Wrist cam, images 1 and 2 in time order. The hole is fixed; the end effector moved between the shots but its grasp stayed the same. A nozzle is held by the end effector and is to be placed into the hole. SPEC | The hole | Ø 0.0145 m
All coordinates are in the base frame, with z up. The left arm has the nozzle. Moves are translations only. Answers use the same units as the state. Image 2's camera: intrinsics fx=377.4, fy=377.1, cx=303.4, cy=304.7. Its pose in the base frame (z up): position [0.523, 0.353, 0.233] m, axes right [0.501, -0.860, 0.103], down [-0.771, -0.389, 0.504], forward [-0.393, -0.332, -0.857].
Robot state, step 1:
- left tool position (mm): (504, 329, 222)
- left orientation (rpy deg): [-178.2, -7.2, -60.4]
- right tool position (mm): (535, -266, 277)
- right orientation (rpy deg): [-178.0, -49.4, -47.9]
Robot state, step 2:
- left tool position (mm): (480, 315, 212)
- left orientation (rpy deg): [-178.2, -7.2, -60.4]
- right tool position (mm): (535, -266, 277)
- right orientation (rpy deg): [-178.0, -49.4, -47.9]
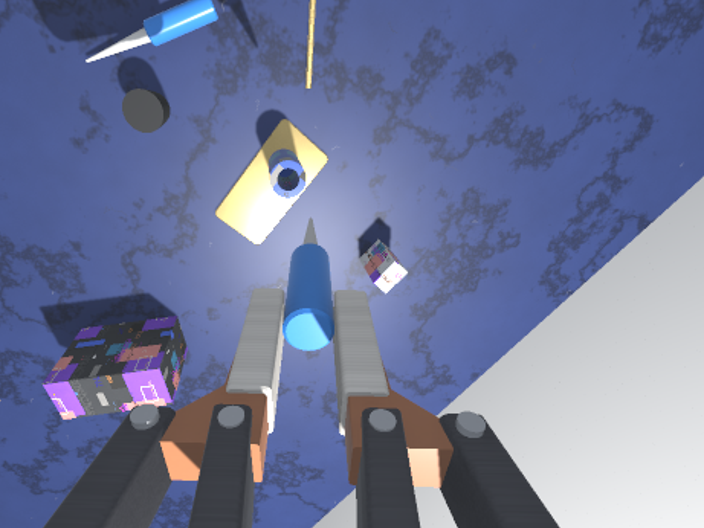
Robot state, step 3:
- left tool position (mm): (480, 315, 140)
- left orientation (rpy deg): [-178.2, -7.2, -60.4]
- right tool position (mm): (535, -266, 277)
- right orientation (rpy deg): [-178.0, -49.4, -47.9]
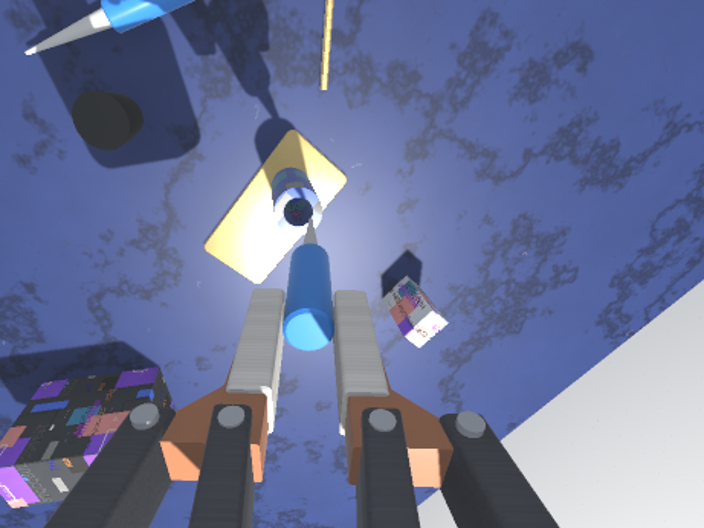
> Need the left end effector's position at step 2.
(480, 315, 212)

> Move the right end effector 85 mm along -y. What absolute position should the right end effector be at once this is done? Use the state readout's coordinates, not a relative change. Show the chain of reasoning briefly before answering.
Now at (535, -266, 277)
Move by (0, -85, 0)
x: 535 + 0 = 535
y: -266 - 85 = -351
z: 277 + 0 = 277
Answer: (535, -351, 277)
